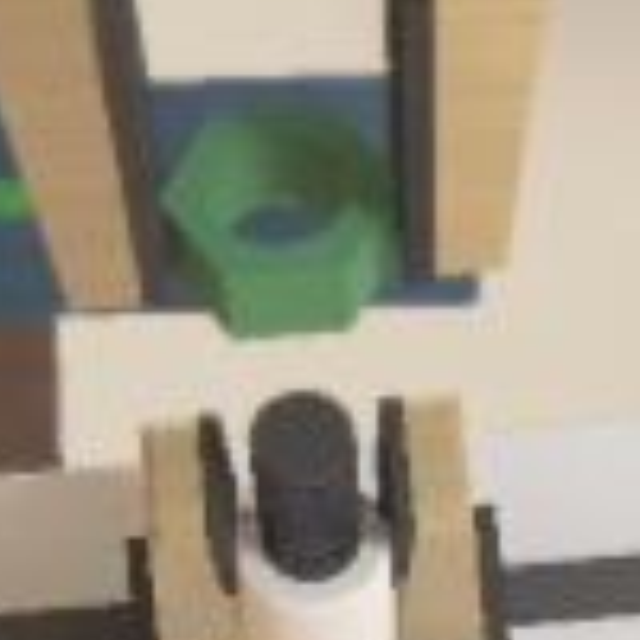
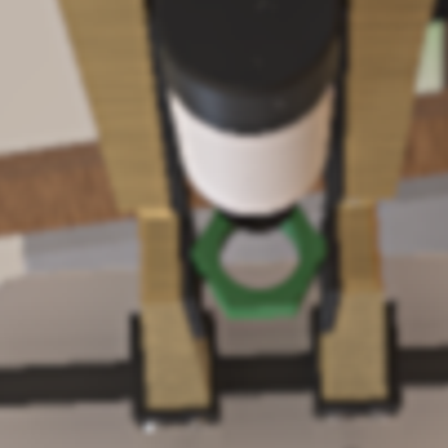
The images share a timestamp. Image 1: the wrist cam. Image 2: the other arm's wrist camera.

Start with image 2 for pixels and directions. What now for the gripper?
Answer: It's lined up and straight, so guide it straight on.
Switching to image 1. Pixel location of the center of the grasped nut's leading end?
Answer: [284, 256]
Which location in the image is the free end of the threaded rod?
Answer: [301, 432]
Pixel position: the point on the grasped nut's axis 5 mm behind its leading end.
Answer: [281, 217]
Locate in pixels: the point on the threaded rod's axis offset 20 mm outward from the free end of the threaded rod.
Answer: [289, 301]
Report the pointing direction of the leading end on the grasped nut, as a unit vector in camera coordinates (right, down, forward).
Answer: [0.07, 0.56, 0.83]
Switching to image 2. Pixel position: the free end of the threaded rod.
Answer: [256, 196]
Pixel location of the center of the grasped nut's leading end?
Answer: [259, 248]
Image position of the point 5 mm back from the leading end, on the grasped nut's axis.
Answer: [259, 257]
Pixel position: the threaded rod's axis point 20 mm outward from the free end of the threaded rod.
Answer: [258, 237]
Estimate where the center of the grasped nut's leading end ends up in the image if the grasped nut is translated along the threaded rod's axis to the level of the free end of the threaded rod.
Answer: [256, 196]
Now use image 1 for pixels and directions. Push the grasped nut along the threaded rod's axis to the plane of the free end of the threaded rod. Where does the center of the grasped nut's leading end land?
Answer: [301, 432]
